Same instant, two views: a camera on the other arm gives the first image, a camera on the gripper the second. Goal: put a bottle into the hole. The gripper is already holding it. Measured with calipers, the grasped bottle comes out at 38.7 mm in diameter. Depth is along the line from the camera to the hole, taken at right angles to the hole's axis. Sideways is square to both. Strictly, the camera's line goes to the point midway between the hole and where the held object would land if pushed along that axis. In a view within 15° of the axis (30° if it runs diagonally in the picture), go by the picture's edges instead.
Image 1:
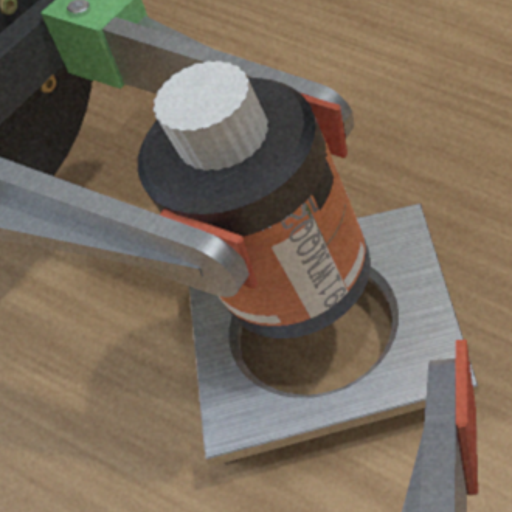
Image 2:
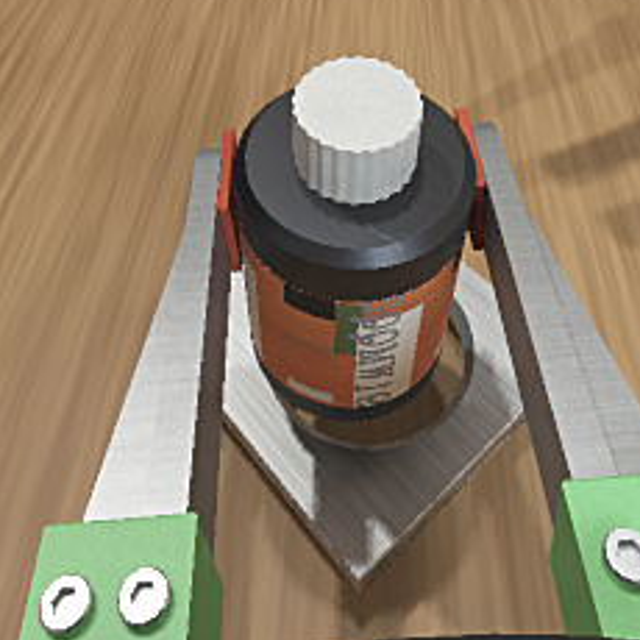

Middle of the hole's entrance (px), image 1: (314, 321)
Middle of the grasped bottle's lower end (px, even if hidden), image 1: (299, 277)
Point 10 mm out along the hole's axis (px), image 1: (307, 301)
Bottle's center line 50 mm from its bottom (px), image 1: (231, 150)
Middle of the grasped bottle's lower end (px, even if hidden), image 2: (346, 328)
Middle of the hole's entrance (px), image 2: (368, 343)
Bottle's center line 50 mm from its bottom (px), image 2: (354, 173)
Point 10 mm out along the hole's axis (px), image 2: (367, 316)
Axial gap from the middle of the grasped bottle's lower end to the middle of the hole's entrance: 12.8 mm
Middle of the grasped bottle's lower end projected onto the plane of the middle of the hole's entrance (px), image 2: (349, 363)
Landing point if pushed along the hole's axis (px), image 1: (308, 303)
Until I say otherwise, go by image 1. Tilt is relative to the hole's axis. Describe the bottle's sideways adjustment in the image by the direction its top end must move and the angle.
Right, 6°
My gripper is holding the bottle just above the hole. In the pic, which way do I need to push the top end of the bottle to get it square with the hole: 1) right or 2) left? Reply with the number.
1
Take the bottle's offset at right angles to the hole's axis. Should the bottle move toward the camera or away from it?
toward
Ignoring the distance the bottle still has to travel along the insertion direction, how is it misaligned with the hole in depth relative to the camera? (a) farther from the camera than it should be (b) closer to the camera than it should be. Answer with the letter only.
a
